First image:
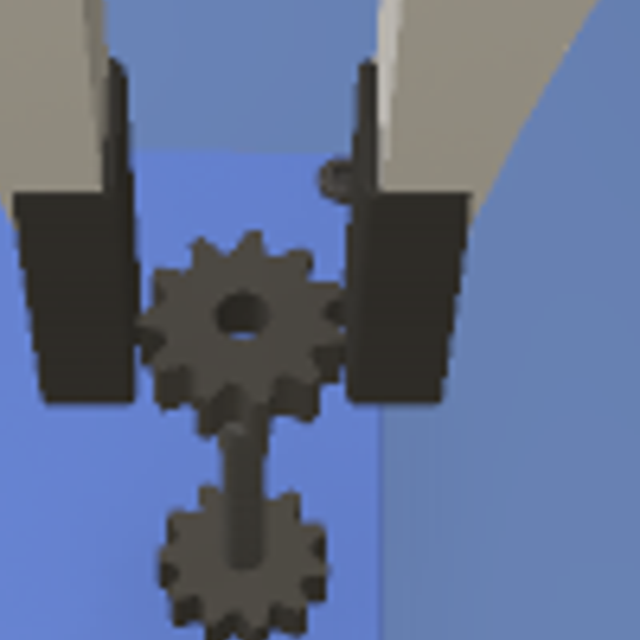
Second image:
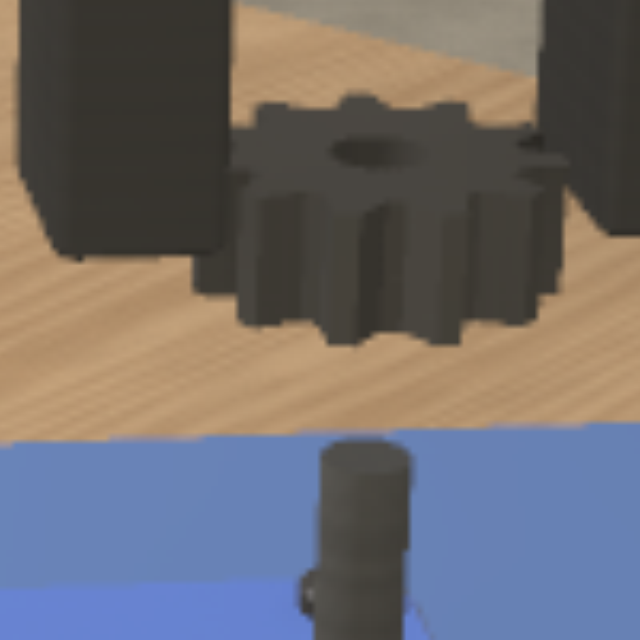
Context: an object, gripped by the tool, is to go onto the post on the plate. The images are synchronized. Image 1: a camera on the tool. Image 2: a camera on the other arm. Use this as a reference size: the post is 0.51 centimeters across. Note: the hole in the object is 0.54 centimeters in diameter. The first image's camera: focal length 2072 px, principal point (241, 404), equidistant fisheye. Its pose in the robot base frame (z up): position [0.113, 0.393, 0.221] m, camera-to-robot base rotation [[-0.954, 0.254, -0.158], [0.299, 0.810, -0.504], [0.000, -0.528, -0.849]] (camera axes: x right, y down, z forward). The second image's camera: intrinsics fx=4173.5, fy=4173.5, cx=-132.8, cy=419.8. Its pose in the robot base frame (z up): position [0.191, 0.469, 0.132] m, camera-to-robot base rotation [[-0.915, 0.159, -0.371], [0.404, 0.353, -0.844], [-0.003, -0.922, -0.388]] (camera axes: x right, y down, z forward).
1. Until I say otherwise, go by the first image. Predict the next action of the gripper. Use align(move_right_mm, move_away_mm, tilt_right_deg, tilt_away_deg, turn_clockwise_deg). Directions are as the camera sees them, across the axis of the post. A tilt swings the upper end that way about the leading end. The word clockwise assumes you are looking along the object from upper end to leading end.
align(0.1, 0.0, 0, 0, 0)
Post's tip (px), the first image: (243, 412)
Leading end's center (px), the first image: (242, 357)
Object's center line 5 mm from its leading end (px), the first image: (242, 328)
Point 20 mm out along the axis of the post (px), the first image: (243, 301)
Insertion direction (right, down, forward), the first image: [0.00, 0.53, 0.85]
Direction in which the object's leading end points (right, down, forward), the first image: [0.00, 0.53, 0.85]
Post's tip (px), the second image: (366, 456)
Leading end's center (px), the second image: (373, 280)
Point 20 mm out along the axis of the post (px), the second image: (382, 113)
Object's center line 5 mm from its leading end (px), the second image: (377, 193)
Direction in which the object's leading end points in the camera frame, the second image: [0.00, 0.92, 0.39]
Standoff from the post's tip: 0.010 m
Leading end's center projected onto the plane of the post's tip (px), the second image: (365, 456)
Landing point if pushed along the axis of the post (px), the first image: (242, 412)
